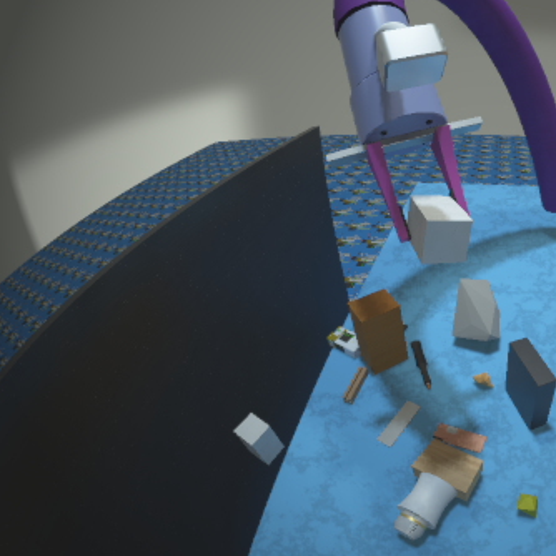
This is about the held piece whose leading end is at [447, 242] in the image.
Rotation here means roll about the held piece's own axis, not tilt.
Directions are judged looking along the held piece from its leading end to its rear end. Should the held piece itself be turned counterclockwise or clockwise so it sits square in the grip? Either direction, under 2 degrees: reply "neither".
counterclockwise
